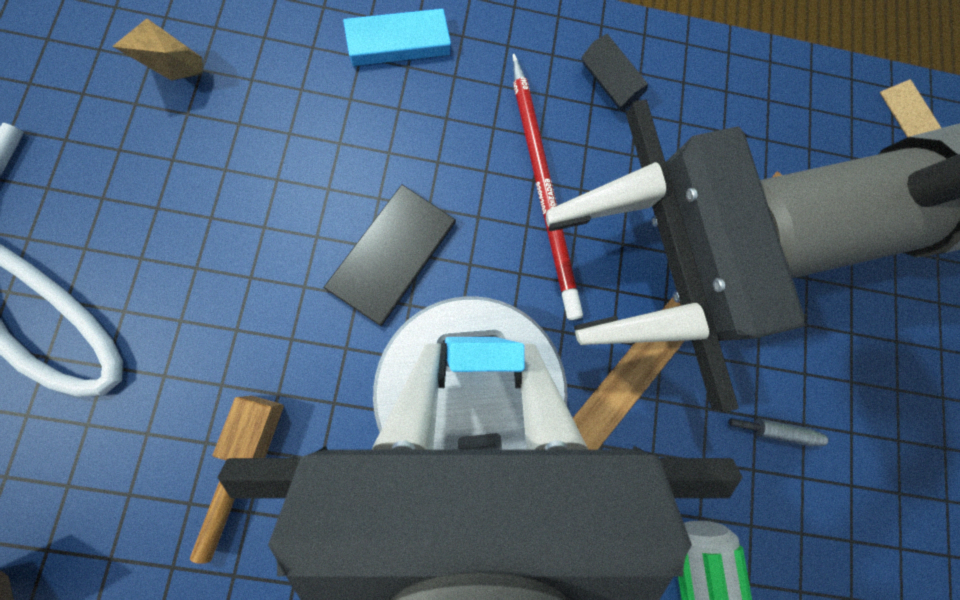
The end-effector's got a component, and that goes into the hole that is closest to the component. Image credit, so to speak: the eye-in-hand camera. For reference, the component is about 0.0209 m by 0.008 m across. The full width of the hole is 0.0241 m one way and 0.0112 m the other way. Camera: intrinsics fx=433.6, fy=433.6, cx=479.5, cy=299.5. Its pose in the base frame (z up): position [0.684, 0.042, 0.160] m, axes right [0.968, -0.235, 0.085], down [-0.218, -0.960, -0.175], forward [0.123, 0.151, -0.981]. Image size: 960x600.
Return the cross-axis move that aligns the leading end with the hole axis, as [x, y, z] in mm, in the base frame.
[-0.1, -1.0, 0.0]
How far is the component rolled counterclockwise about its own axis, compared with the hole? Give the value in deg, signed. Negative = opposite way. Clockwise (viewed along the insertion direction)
-5
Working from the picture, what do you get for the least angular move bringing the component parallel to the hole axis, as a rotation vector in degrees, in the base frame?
[-7, 0, 0]
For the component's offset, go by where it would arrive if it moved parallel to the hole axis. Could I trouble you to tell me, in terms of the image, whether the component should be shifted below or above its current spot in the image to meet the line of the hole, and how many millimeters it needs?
Below, 1 mm
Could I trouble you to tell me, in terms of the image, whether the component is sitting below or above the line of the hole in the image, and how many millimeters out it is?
Above, 1 mm
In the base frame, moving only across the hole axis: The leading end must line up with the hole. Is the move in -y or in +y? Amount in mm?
-y, 1 mm
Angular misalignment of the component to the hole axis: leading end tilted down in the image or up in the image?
Up
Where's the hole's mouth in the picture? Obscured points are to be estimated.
(471, 350)
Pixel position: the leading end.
(472, 347)
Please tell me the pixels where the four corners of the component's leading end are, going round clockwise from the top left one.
(446, 338), (497, 338), (497, 356), (446, 356)
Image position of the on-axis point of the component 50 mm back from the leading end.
(488, 357)
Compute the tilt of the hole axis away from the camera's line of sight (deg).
5°
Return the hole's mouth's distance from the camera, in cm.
17.5 cm
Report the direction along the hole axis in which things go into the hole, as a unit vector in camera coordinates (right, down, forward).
[-0.09, 0.17, 0.98]
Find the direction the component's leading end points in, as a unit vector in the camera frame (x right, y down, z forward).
[-0.11, 0.05, 0.99]
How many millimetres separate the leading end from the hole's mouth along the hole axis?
Hard to tell when looking along the axis: about 0 to 7 mm. A look from the side would help.
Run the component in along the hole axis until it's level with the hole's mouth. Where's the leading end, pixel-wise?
(471, 347)
